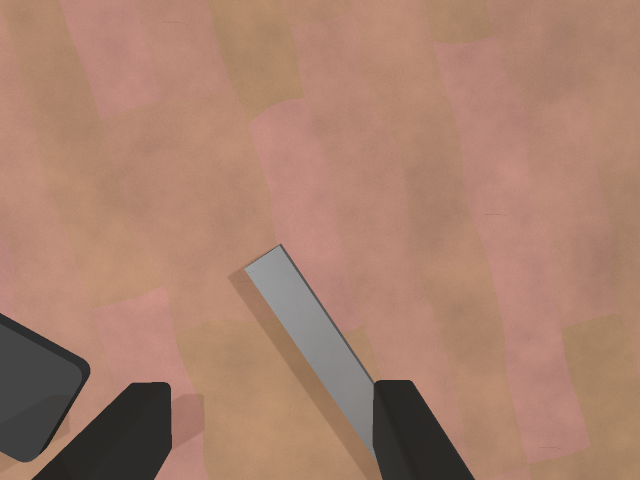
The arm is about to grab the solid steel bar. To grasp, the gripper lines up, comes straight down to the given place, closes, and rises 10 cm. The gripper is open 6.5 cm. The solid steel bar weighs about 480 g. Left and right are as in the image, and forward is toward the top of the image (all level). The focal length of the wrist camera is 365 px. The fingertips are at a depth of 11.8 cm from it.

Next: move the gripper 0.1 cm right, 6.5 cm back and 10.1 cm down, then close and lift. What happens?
A finger hits the solid steel bar on the way in.
